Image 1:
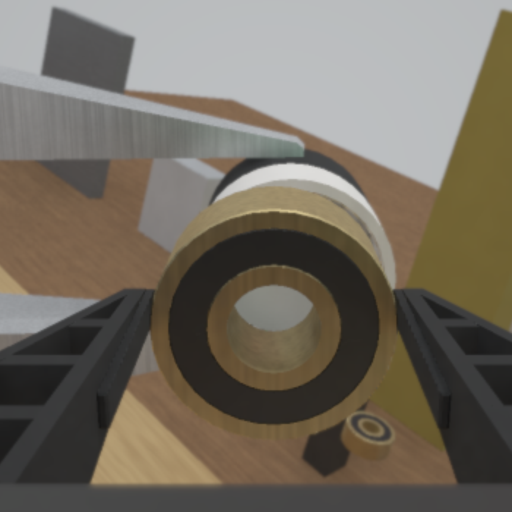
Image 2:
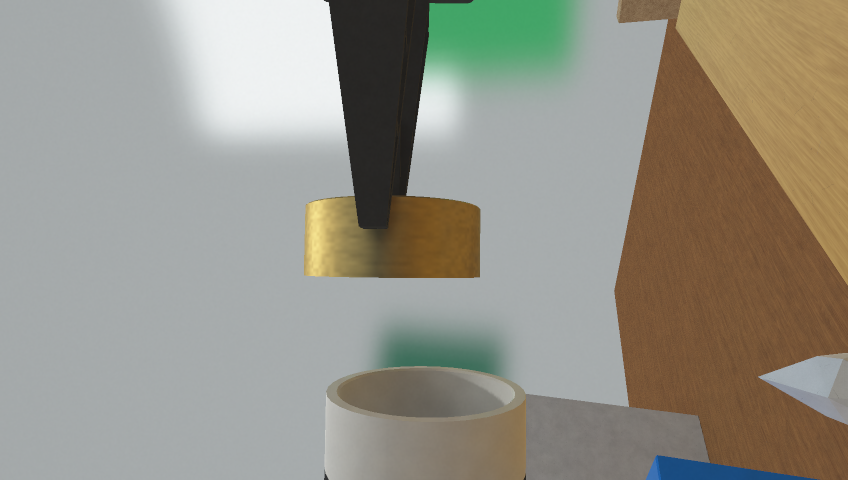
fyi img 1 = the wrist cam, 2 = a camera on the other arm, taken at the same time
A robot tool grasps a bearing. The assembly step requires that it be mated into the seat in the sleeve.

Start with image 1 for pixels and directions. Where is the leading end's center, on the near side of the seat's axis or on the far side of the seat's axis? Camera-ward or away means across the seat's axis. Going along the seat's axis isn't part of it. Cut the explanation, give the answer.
Near side
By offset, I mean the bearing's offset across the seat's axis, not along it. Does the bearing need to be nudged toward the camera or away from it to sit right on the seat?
Away from it
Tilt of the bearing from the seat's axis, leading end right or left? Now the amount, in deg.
0 degrees
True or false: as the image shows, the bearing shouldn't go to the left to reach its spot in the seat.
True
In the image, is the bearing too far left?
Yes
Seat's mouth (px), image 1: (291, 280)
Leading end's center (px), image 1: (273, 292)
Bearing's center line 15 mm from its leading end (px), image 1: (273, 326)
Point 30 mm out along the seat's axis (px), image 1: (295, 338)
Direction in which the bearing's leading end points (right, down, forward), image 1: [0.00, -0.23, 0.97]
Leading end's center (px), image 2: (392, 275)
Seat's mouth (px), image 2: (425, 387)
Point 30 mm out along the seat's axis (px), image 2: (426, 266)
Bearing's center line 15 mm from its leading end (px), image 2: (393, 213)
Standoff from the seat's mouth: 27.6 mm
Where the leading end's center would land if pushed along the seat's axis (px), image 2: (391, 392)
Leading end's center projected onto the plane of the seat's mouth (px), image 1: (273, 246)
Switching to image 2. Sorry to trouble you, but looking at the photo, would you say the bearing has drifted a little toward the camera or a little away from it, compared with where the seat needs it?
toward
